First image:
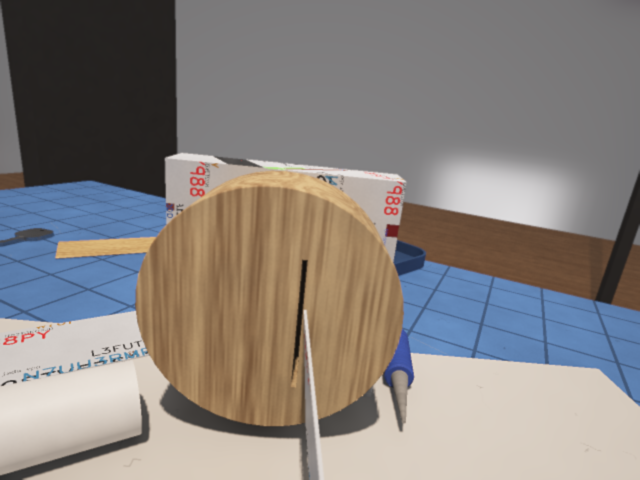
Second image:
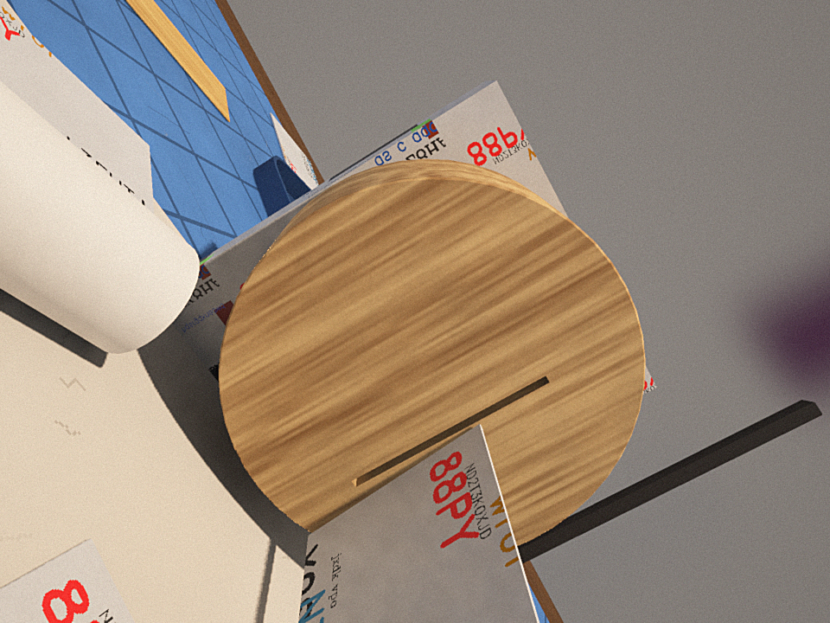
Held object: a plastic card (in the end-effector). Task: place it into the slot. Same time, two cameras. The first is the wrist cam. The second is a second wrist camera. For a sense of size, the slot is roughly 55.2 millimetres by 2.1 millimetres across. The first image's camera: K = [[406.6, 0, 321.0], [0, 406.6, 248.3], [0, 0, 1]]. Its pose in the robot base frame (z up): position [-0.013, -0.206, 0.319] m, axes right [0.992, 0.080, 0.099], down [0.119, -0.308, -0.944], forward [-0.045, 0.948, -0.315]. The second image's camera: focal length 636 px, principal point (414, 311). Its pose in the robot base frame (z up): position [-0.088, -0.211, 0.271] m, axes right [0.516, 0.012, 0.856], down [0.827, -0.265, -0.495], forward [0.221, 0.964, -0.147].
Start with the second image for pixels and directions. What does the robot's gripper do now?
Swing the plastic card's back end 4° towards the camera, pivoting on its leading end. Turn it 6° clockwise, as seen from its back end. Move the plastic card 14.7 mm right and 12.6 mm towards the camera. Then push it straight in.
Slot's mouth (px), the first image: (298, 327)
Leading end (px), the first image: (305, 370)
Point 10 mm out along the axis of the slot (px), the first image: (297, 340)
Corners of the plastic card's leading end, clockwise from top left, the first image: (303, 313), (306, 312), (307, 422), (305, 422)
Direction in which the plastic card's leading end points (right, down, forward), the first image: [-0.08, -0.33, 0.94]
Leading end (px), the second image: (392, 482)
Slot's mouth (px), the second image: (448, 433)
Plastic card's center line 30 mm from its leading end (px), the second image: (397, 574)
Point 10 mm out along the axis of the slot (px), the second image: (451, 455)
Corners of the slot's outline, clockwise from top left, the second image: (352, 480), (544, 376), (548, 383), (356, 486)
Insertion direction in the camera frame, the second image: [-0.03, -0.33, 0.94]
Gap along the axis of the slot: 0.5 mm
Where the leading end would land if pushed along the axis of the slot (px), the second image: (392, 480)
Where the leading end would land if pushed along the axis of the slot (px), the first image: (305, 369)
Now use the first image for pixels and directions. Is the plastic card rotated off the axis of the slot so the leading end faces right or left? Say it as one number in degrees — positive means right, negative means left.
-5
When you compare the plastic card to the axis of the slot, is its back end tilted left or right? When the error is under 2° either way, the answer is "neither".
Right
